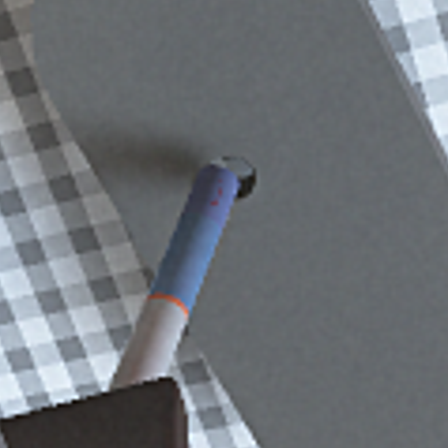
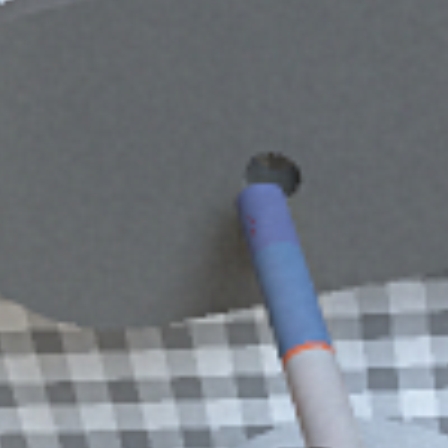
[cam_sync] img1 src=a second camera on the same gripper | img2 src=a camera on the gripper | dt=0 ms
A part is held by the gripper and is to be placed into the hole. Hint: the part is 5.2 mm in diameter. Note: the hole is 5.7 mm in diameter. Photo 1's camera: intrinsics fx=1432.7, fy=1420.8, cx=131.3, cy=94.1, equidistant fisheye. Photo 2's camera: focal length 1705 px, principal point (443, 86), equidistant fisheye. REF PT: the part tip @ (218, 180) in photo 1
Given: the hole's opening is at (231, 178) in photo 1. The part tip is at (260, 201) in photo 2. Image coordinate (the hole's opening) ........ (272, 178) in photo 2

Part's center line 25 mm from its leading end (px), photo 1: (156, 332)
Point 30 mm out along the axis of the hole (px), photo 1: (200, 292)
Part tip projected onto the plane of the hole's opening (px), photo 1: (220, 172)
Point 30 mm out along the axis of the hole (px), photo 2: (242, 354)
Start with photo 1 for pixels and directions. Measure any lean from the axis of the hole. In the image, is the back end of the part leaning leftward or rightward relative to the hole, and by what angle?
Leftward, 5°
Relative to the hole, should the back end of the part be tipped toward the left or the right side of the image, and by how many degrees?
Toward the right side, 5 degrees
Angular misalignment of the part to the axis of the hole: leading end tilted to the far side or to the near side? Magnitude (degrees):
Near side, 21°
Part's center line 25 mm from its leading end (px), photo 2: (317, 388)
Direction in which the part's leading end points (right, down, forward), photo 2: [-0.28, -0.65, 0.70]
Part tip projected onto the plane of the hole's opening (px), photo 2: (262, 187)
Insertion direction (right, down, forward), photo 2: [0.00, -0.47, 0.88]
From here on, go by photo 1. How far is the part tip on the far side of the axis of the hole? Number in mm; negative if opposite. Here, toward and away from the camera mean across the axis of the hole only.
-0.5
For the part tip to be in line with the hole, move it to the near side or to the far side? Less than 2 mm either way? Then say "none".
none
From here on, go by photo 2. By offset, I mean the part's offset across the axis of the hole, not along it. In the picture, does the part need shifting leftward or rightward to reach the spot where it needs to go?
It needs shifting rightward.
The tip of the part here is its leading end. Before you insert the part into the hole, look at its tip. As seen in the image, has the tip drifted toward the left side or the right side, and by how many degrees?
The left side, 19 degrees
